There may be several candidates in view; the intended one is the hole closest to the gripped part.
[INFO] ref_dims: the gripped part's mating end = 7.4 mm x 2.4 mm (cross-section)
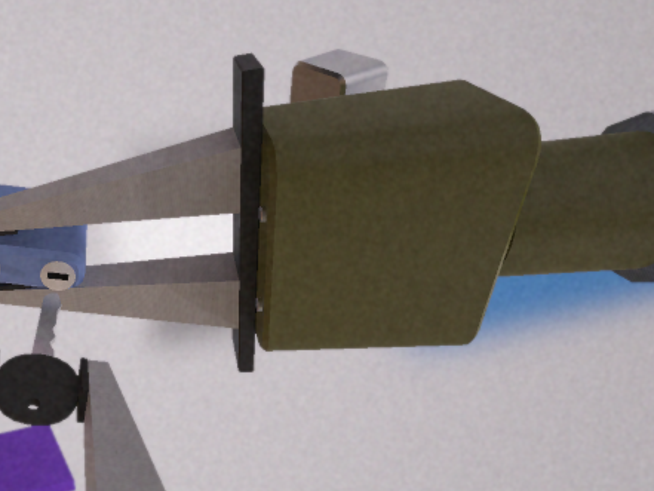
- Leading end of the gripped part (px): (54, 295)
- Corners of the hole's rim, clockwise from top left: (47, 271), (68, 274), (68, 280), (46, 278)
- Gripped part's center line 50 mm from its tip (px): (35, 396)
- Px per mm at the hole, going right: 2.6
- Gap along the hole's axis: 6.2 mm
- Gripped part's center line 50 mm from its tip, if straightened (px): (42, 396)
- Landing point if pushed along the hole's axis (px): (55, 285)
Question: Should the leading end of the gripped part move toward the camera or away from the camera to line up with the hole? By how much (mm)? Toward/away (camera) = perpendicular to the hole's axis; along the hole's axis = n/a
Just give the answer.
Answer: Toward, 4.6 mm
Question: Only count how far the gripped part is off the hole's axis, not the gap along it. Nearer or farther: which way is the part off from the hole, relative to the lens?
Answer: Farther
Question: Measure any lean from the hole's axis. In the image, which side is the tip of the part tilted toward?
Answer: Right
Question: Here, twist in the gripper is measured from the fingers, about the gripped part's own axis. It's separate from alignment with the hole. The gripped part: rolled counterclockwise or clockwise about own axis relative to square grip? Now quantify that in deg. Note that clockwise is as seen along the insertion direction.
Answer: 0°
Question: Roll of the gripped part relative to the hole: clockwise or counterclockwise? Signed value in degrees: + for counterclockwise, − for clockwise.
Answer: 0
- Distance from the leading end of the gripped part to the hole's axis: 4.6 mm
